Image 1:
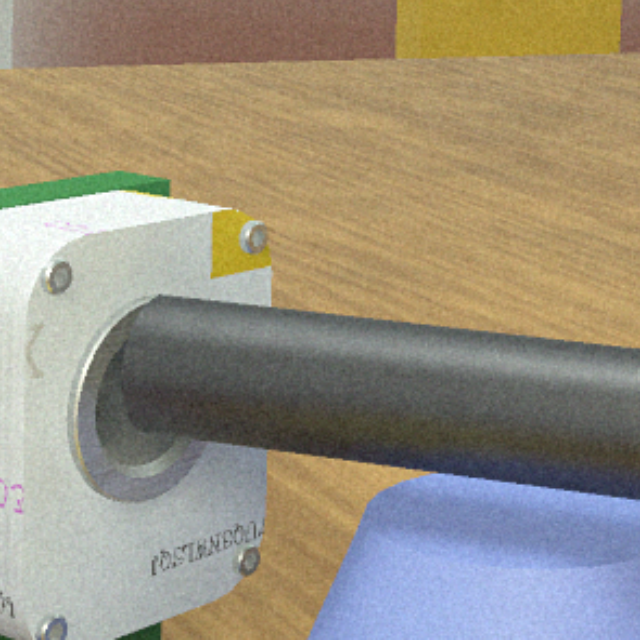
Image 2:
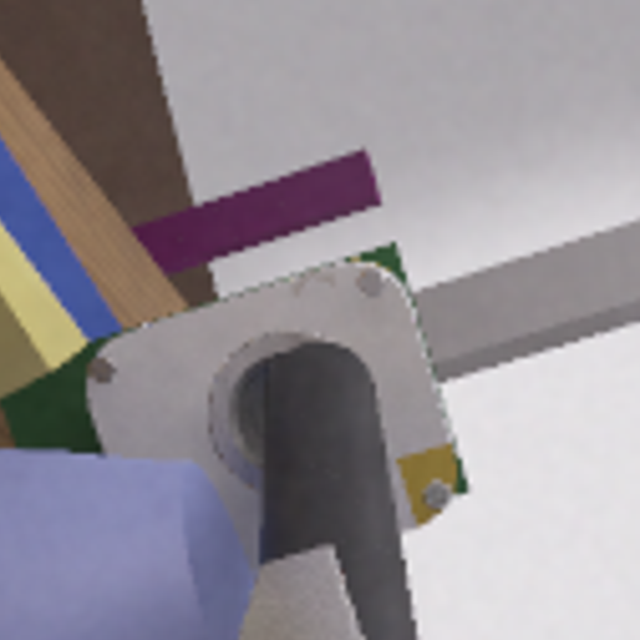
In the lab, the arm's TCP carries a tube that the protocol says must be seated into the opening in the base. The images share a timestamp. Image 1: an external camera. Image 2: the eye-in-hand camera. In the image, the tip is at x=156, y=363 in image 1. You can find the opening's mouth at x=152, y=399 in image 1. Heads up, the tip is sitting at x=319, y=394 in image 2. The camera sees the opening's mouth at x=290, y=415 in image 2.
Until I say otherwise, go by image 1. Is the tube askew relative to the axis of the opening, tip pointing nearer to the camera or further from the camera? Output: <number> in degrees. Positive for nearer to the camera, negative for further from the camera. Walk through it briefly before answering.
If it were straight, the tube would be seen about 47° from end-on
It's seen about 62° from end-on
Its tail end leans 62 - 47 = 15° further from the camera, so its tip points nearer to the camera
=> 15

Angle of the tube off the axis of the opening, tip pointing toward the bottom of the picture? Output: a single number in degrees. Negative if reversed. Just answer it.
6

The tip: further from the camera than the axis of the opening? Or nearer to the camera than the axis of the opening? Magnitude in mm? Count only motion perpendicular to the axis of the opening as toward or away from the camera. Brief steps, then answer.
Tip at x=156, y=363, opening at x=152, y=399
Gap along the axis ≈ 3.1 mm
Pushed straight in, it lands at x=142, y=360
Its miss has a component of 20.9 px nearer to the camera
Scale that way ≈ 4.32 px/mm
Offset = 20.9 / 4.32 = 4.8 mm
=> 4.8 mm nearer

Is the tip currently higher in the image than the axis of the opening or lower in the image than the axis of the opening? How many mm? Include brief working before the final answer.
Tip at x=156, y=363, opening at x=152, y=399
Gap along the axis ≈ 3.1 mm
Pushed straight in, it lands at x=142, y=360
Its miss has a component of 36.0 px toward the top of the picture
Scale that way ≈ 6.37 px/mm
Offset = 36.0 / 6.37 = 5.7 mm
=> 5.7 mm higher
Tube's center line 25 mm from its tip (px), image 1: x=300, y=381
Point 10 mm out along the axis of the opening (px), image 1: x=198, y=411
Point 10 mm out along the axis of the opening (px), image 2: x=286, y=422
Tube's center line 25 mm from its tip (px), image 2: x=323, y=445
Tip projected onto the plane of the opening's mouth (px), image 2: x=320, y=392
